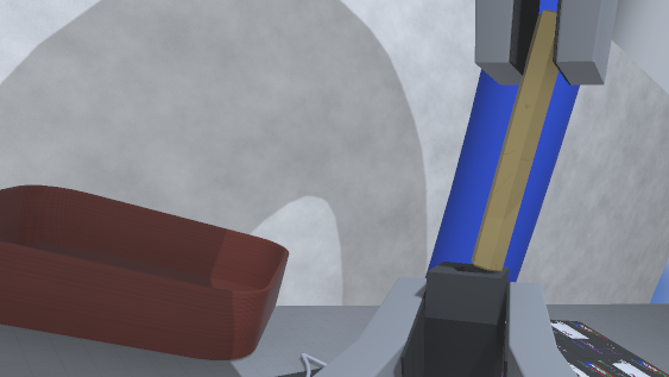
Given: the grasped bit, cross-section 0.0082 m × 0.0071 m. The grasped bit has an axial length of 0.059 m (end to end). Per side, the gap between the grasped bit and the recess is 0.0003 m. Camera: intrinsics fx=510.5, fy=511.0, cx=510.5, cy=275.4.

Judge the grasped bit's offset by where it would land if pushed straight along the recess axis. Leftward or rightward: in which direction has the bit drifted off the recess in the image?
Rightward
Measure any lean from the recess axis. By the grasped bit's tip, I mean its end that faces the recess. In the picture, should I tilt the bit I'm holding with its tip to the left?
No
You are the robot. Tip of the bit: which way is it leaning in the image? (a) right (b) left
b
